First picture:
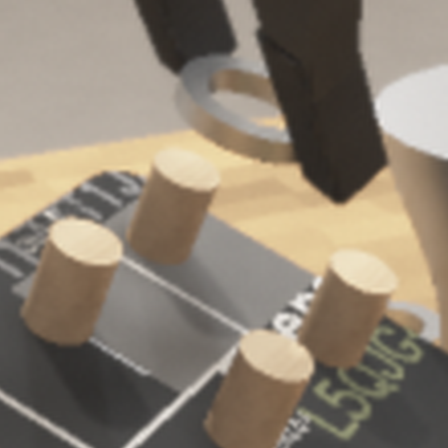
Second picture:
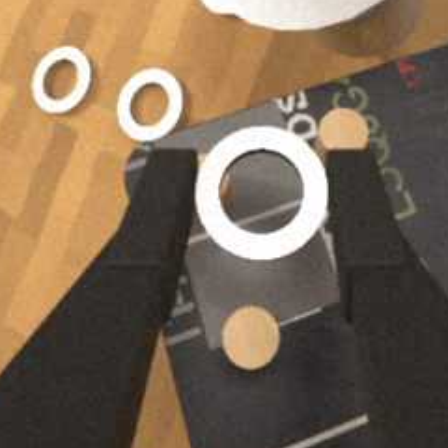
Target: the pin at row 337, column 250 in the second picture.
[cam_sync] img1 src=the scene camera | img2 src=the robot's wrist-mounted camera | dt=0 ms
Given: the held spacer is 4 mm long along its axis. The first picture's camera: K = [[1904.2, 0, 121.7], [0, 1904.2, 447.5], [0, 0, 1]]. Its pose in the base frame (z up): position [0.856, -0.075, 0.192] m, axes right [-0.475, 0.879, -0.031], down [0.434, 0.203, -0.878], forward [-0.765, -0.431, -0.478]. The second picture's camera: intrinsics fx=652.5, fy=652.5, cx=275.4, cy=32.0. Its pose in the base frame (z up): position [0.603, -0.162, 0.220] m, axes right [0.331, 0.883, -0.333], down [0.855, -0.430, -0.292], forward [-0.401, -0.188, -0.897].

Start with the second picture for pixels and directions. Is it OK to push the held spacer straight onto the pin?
Not yet. Move the held spacer 2 mm left and 27 mm down in the image. Then guide it straight on.
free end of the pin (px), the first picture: [86, 241]
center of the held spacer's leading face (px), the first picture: [249, 120]
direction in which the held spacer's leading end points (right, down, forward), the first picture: [-0.29, 0.75, 0.59]
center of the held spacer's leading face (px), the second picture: [262, 194]
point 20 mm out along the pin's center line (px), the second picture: [249, 335]
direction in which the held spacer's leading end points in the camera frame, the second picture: [0.00, 0.43, 0.90]
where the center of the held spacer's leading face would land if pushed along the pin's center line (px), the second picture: [261, 212]
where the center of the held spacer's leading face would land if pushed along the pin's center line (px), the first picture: [208, 222]
